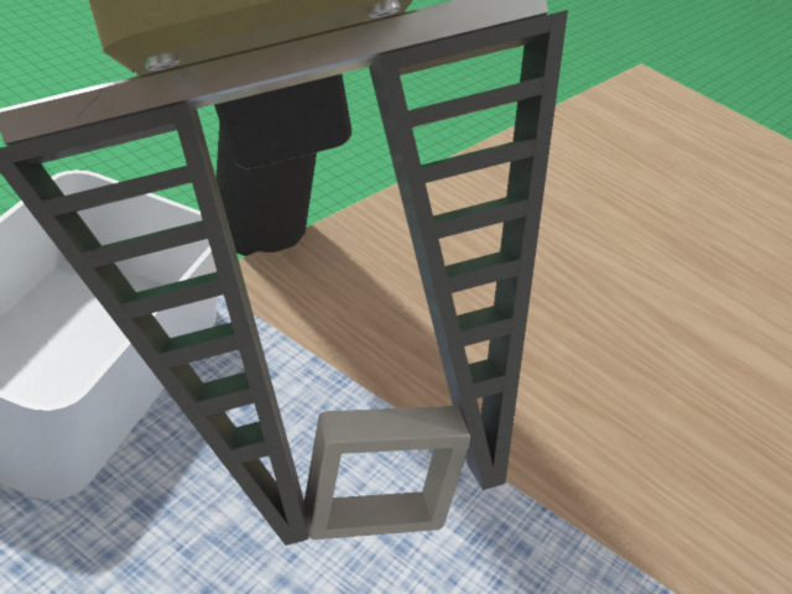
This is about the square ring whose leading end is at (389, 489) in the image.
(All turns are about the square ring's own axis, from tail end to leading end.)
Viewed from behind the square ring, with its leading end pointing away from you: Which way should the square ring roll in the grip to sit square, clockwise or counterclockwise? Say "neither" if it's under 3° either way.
Clockwise
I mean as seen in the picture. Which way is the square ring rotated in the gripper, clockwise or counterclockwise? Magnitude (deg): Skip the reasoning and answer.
Clockwise, 18°
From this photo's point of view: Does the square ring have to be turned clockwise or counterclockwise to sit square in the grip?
Counterclockwise
